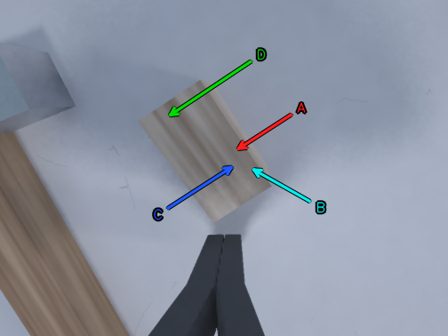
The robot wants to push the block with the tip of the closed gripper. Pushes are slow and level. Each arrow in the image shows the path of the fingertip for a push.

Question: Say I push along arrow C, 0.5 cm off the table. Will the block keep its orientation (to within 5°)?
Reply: No.
